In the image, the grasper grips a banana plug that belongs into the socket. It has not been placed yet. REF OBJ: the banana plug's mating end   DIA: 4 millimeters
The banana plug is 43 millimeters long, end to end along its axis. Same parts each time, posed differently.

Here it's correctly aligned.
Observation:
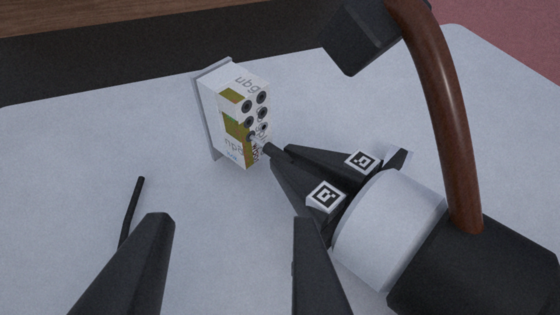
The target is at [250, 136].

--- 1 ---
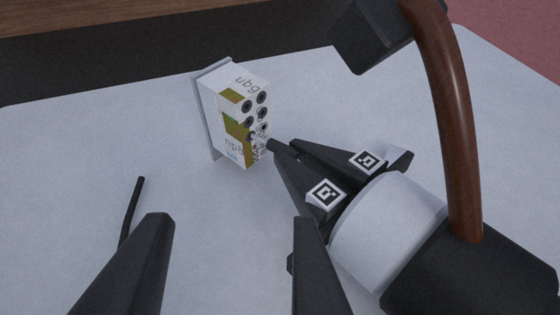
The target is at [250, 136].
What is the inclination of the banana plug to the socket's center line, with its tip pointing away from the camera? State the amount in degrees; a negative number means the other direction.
-1.4

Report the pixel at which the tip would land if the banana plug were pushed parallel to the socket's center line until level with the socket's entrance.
[250, 134]

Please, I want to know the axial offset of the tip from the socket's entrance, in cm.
0.10

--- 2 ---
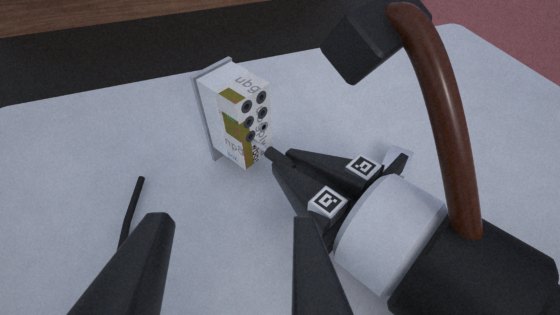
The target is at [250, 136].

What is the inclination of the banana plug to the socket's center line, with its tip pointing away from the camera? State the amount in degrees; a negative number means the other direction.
0.0

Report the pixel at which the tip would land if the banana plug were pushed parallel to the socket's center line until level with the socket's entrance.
[251, 139]

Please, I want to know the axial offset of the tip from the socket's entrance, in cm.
0.16

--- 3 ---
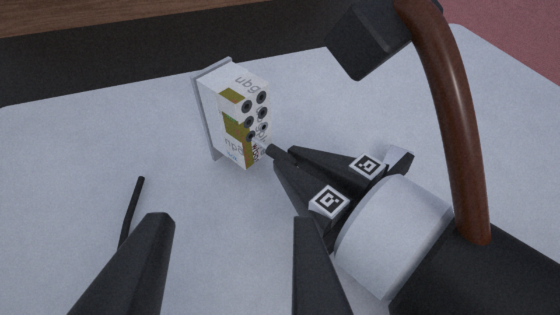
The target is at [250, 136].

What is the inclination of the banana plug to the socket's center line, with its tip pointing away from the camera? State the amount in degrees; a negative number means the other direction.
-0.4

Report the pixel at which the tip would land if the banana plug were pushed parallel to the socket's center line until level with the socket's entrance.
[249, 136]

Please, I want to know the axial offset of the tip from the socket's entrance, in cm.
0.43

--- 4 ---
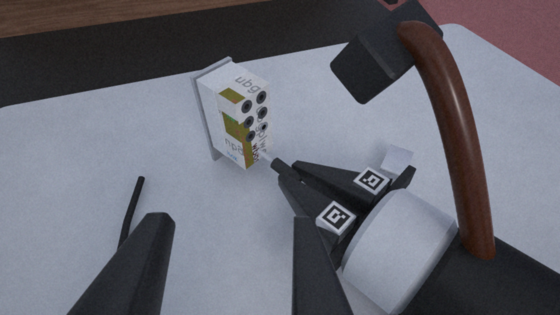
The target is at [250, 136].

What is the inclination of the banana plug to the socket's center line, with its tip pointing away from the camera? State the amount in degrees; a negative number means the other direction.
-2.4

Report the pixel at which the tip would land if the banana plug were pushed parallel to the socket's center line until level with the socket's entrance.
[249, 144]

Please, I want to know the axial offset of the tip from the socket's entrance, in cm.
1.05

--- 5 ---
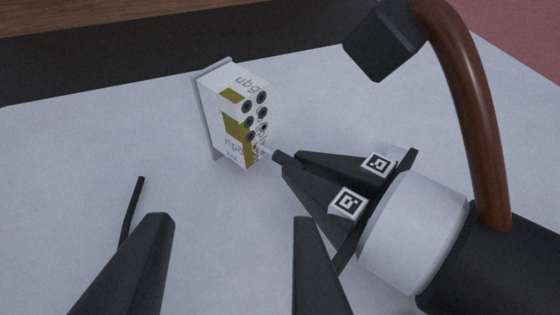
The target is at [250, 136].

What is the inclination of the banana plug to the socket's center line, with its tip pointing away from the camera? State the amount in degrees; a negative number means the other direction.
-3.2

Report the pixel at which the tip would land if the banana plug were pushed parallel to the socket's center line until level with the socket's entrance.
[248, 138]

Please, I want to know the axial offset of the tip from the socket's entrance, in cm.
1.08

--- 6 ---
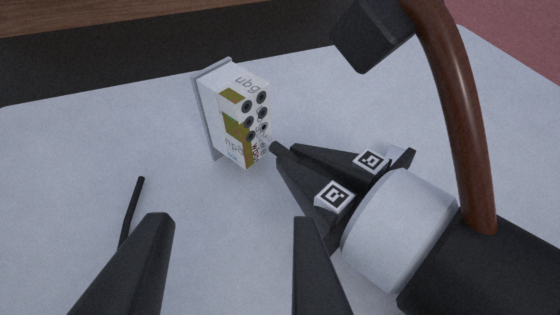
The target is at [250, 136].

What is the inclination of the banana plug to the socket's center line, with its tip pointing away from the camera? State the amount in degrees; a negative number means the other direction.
2.3

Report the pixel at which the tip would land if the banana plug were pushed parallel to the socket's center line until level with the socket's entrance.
[253, 132]

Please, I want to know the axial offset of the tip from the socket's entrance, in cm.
0.46

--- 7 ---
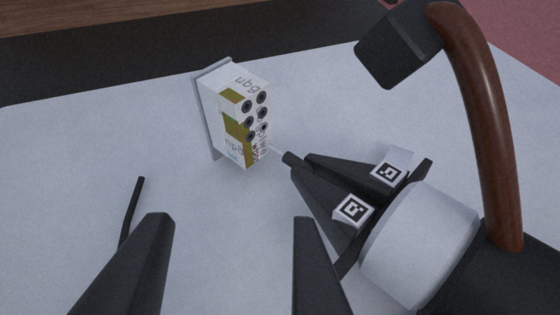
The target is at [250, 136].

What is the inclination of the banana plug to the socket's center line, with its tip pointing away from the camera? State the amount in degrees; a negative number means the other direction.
-1.7

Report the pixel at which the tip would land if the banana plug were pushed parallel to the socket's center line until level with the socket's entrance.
[253, 134]

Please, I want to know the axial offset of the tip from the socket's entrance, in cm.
1.71
